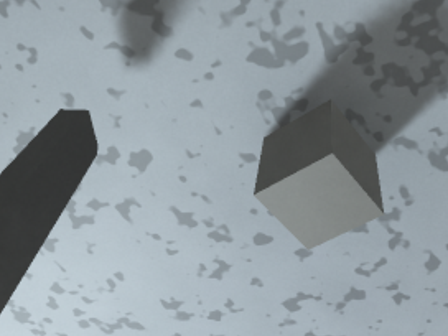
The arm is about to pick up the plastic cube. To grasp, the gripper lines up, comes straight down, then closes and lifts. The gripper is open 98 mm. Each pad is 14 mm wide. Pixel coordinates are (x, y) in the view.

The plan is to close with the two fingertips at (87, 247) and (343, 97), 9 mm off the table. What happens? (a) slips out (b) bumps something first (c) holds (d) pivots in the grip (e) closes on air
a
